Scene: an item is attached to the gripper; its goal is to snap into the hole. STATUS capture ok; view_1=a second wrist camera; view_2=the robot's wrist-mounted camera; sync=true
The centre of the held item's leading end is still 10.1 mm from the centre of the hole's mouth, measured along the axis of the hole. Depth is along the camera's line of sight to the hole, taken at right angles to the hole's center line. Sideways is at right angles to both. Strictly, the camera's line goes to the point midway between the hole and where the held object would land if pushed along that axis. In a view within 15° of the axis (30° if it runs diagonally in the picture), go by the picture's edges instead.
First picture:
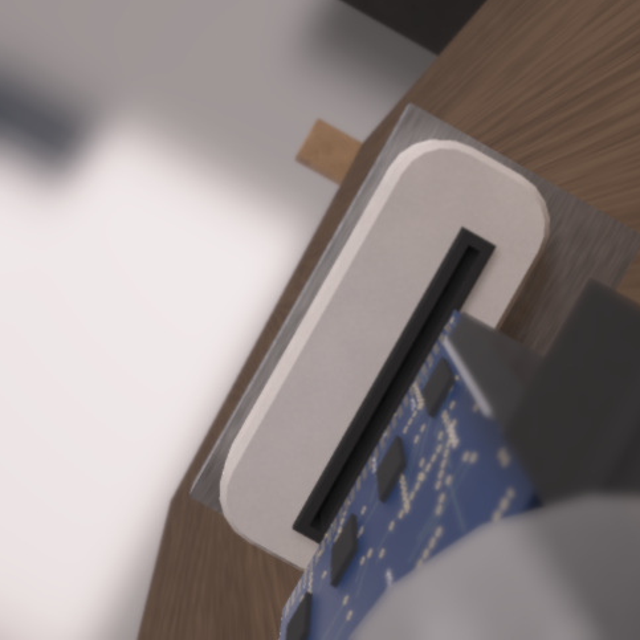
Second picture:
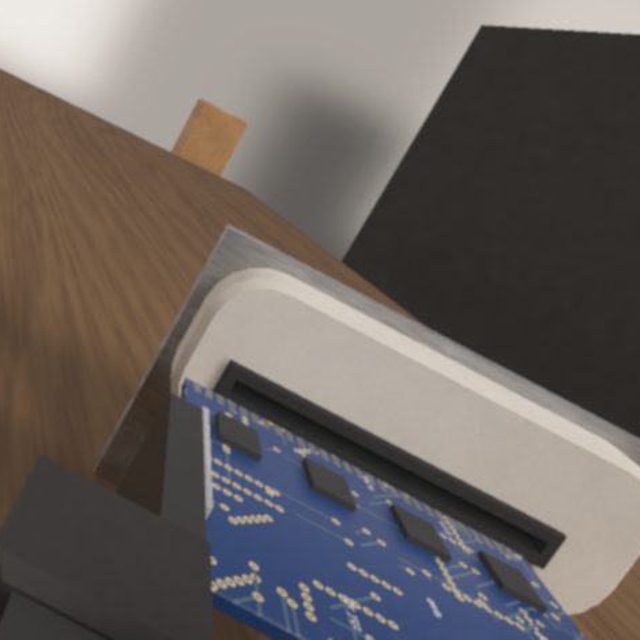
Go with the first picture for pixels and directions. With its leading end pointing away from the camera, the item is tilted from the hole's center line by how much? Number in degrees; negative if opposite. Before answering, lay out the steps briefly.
Leading end at [372, 462]
20 mm back along its center line: [379, 535]
If it were straight, that would be at [384, 535]
The difference has a component of 1.3 px closer to the camera
At about 7.15 px/mm, that's 1.3 / 7.15 = 0.2 mm
Its tail end leans asin(0.2 / 20) = 1° that way, so its leading end points farther from the camera
So: +1

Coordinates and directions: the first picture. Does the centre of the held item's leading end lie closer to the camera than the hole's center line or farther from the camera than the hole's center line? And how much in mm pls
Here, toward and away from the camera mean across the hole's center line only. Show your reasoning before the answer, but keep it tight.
The first picture: leading end at [372, 462], hole at [394, 388]
The second picture: leading end at [350, 469], hole at [388, 467]
Let g be the gap along the axis, d the offset away from the first picture's camera, and s the offset to the right in the first picture
s ≈ -6.7 mm
In the first picture it looks 10.0 mm out along the axis: 0.38 g + 0.92 d + 0.06 s = 10.0
In the second picture it looks -1.9 mm out along the axis: 0.51 g - 0.2 d + 0.84 s = -1.9
Solving: g = 10.1 mm, d = 7.1 mm
So: 7.1 mm farther

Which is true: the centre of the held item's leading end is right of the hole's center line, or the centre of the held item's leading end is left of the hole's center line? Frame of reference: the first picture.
left
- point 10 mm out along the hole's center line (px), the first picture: [401, 411]
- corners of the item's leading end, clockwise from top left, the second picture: [191, 379], [516, 551], [510, 560], [186, 388]
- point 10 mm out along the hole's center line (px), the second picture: [405, 499]
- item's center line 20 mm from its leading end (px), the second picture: [382, 541]
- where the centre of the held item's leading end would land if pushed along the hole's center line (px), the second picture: [337, 439]
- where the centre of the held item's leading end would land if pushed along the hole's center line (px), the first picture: [367, 434]

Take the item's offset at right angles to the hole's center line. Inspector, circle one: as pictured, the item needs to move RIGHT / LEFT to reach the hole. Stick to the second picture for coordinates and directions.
Right

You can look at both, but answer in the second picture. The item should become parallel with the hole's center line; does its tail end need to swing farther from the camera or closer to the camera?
farther

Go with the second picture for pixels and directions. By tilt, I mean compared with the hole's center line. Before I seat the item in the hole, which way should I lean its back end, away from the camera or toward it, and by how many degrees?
Away from the camera, by 2 degrees.
